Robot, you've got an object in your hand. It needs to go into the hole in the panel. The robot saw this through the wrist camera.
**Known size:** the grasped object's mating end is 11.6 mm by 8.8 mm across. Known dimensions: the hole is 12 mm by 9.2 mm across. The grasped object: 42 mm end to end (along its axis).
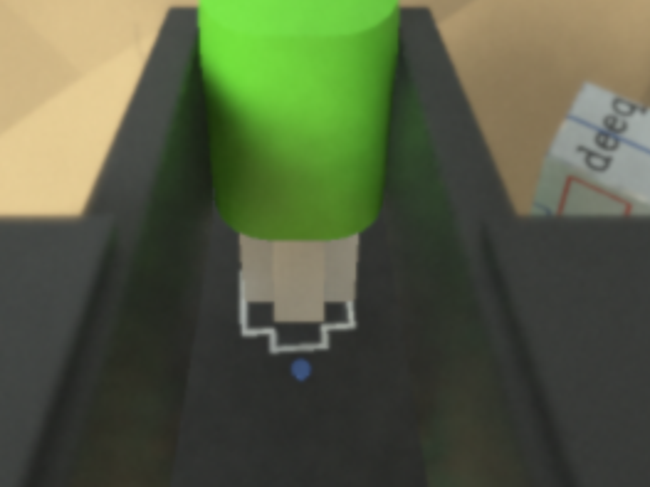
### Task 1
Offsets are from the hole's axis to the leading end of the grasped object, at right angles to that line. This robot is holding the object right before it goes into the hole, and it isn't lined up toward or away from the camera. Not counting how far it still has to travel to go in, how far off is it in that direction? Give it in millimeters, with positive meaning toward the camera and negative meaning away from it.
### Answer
+3.4 mm
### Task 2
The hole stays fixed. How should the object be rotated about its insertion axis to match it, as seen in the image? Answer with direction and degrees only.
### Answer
counterclockwise 3.9 degrees
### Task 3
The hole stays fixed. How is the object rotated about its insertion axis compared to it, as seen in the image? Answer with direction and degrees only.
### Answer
clockwise 3.9 degrees
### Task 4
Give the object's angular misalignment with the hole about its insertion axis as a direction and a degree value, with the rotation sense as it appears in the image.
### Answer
clockwise 3.9 deg
